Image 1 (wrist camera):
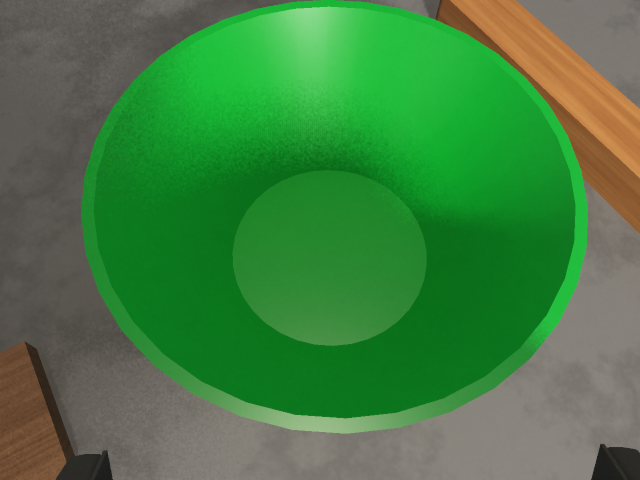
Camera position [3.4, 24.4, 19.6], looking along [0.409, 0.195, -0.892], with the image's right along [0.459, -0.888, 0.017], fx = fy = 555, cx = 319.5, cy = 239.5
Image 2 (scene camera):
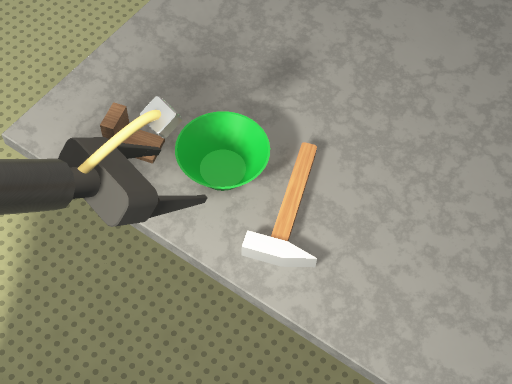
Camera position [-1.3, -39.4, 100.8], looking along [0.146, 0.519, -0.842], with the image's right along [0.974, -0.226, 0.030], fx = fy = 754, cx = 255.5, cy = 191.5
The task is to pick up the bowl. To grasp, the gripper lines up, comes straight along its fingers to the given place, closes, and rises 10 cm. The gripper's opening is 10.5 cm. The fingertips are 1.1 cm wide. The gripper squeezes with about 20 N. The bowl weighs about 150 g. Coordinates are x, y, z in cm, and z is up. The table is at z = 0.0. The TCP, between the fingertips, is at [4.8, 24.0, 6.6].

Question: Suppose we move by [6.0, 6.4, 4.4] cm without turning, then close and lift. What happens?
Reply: The fingers miss it, and close on air.
